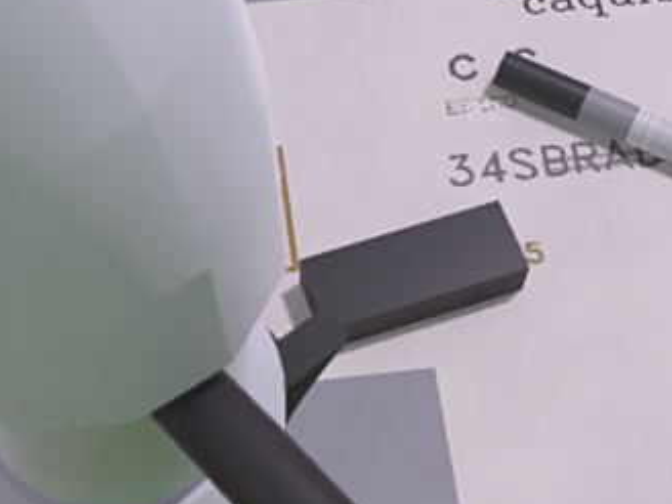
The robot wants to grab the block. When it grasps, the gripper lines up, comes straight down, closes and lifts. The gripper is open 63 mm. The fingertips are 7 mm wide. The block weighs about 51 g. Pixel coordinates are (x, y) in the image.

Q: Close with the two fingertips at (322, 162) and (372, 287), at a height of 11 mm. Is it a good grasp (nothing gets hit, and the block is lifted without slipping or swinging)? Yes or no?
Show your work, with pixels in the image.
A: Way in: a finger hits the block at (381, 276).
Answer: No
